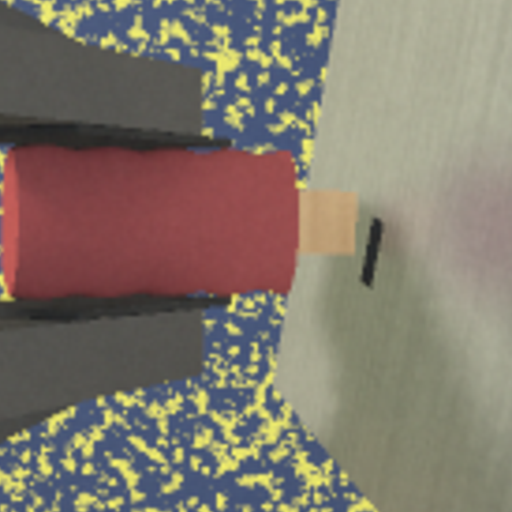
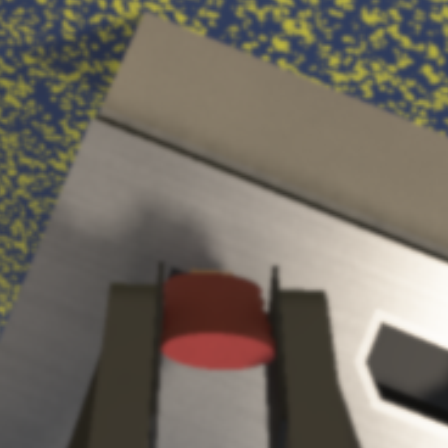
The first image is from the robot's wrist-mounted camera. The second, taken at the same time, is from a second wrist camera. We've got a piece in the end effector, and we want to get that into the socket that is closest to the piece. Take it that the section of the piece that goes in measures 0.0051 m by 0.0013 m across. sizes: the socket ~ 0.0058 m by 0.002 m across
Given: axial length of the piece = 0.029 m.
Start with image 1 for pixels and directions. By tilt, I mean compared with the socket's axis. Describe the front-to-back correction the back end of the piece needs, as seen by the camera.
Leaning away from the camera

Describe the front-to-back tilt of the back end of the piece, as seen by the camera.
Leaning toward the camera

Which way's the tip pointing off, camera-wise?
Away from the camera.

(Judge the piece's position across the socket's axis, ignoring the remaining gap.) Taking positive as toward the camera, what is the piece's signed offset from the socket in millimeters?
-1.2 mm

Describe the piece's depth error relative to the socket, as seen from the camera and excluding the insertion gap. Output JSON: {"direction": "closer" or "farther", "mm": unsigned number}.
{"direction": "farther", "mm": 1.2}

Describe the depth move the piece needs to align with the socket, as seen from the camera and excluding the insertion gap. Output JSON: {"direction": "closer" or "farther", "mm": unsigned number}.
{"direction": "closer", "mm": 1.2}

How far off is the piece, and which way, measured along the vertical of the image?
2.4 mm toward the top

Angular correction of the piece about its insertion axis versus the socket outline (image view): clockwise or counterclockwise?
clockwise

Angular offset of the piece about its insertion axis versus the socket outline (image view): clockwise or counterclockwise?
counterclockwise
